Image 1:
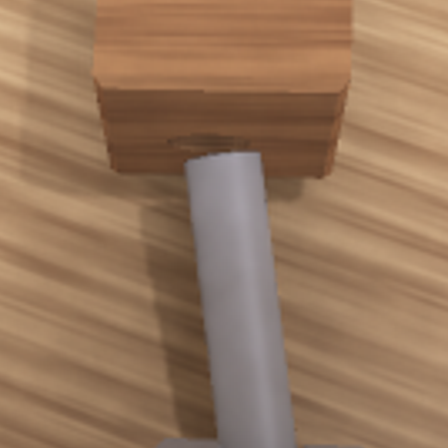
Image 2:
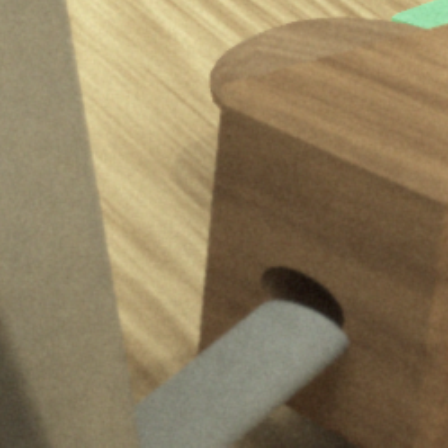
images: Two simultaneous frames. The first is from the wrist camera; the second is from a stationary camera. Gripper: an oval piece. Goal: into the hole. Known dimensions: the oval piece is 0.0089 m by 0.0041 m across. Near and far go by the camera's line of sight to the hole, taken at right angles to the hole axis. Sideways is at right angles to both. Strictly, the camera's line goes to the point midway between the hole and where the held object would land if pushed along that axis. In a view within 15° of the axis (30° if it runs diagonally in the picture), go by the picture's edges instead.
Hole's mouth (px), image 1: (209, 143)
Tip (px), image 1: (222, 156)
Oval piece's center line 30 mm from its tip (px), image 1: (253, 411)
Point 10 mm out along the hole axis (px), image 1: (205, 225)
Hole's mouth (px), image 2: (301, 299)
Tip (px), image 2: (305, 326)
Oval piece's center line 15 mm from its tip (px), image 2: (200, 411)
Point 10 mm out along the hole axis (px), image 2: (217, 328)
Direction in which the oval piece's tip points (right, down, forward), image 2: [0.67, -0.37, 0.64]
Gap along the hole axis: 0.9 mm
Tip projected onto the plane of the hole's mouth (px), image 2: (312, 323)
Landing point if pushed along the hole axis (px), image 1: (222, 149)

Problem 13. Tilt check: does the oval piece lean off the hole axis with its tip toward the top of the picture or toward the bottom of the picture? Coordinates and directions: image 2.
Up

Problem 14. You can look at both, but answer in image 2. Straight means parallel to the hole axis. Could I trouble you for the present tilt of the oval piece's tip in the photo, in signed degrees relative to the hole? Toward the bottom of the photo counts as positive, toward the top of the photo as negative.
-14.0°

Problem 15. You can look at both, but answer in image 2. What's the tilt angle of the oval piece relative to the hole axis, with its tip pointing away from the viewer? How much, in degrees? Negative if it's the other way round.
1.6
